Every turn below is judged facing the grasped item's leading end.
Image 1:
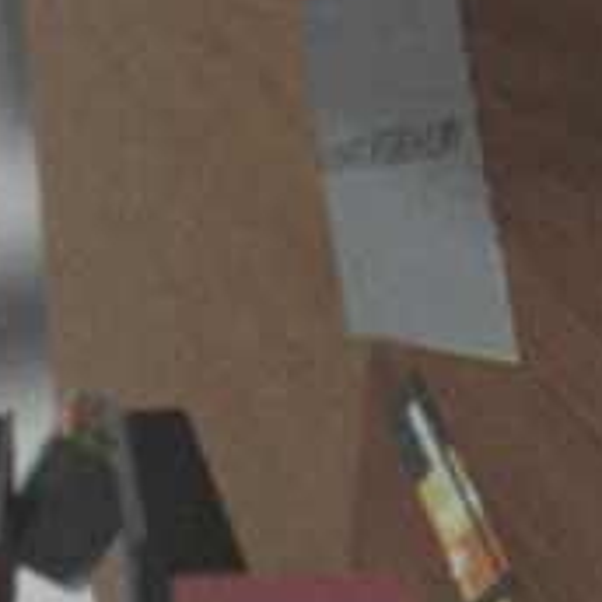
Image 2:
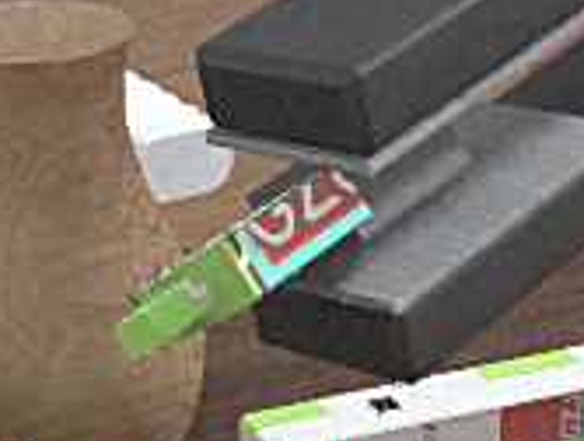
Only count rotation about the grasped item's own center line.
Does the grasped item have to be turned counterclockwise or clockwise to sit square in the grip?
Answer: clockwise
